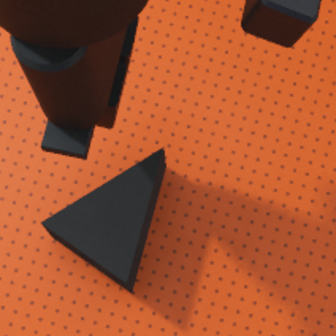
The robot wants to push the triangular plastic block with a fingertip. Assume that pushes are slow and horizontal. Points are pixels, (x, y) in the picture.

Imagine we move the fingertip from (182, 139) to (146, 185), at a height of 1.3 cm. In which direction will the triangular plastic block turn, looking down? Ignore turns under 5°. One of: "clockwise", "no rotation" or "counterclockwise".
no rotation
